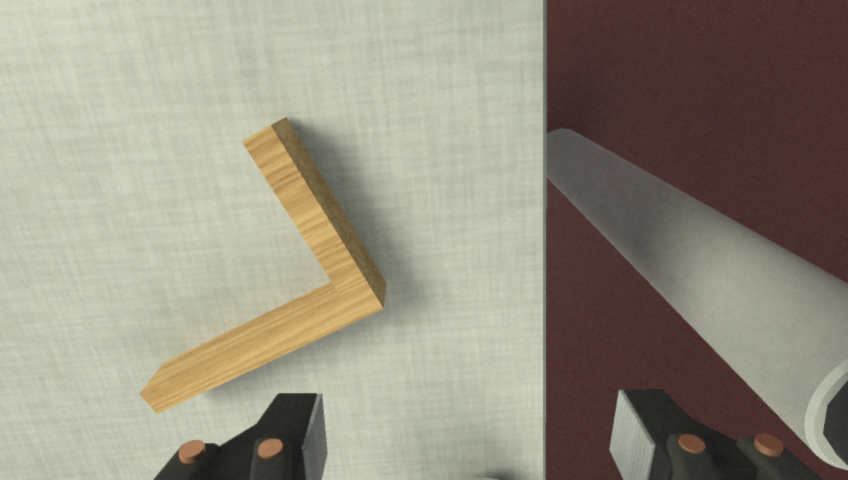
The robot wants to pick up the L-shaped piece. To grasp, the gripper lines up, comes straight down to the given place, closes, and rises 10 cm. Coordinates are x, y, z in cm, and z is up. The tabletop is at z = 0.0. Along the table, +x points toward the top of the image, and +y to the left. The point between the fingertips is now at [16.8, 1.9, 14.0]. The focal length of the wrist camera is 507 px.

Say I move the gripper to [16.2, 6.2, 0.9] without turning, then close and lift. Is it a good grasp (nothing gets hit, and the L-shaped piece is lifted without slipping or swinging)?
Yes.
